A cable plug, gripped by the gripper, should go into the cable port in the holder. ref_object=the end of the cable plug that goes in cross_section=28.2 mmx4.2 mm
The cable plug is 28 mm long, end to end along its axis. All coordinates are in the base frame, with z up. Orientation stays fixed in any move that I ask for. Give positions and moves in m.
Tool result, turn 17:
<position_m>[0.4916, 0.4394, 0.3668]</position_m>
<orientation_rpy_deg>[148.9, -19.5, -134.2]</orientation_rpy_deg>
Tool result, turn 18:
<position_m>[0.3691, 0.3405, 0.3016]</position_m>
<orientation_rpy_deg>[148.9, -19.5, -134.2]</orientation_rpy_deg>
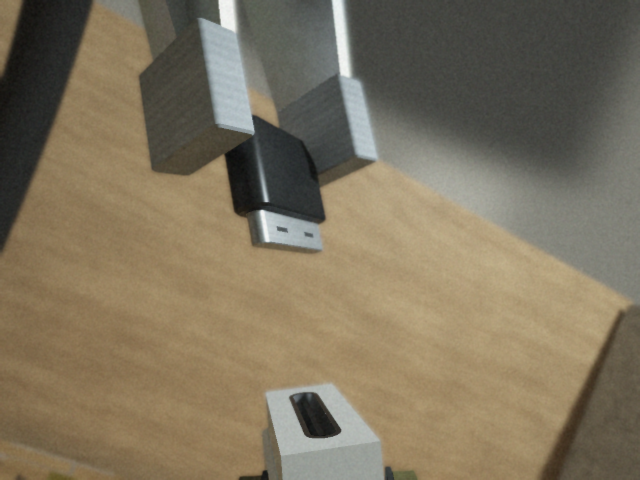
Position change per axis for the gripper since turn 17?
[-0.1225, -0.0989, -0.0652]
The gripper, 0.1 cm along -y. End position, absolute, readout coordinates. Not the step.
[0.3691, 0.3395, 0.3016]
